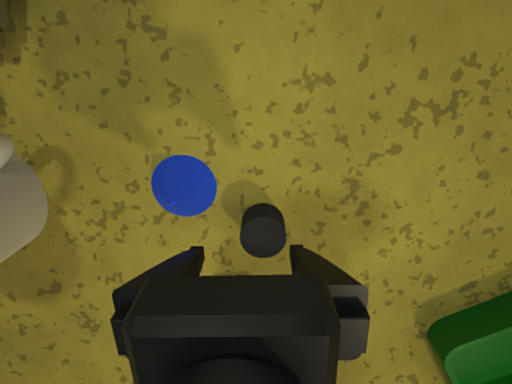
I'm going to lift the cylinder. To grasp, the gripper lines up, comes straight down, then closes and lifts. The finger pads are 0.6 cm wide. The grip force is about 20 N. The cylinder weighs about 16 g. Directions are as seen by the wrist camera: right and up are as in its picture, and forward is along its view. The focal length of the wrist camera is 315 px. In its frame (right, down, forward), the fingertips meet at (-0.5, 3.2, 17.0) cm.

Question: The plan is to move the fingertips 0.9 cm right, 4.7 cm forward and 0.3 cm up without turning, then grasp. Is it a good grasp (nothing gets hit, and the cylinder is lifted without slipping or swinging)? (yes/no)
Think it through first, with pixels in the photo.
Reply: Open fingertips: (227, 234) and (294, 233)
Their height above the table: 1.5 cm
Way in: clear.
The fingers overlap it by 0.8 cm from their tips.
Width at the pads: 3.0 cm
Once gripped, the pads press on it head-on.
Weight: about 16 g
Center of mass: (262, 229), 0.1 cm horizontally from the middle of where it's gripped
The pads can hold that.
Answer: yes

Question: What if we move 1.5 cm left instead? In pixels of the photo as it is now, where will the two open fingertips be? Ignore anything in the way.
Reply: (177, 252) and (262, 251)

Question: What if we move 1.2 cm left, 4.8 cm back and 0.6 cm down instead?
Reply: (152, 291) and (271, 289)
